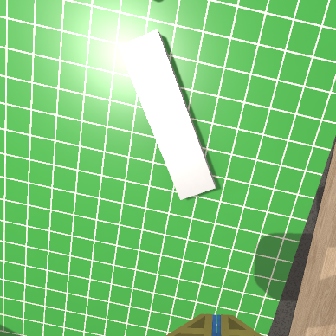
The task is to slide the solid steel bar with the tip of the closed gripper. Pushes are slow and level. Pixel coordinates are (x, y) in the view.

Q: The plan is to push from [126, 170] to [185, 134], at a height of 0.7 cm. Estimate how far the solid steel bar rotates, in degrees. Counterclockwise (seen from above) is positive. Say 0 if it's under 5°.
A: 26
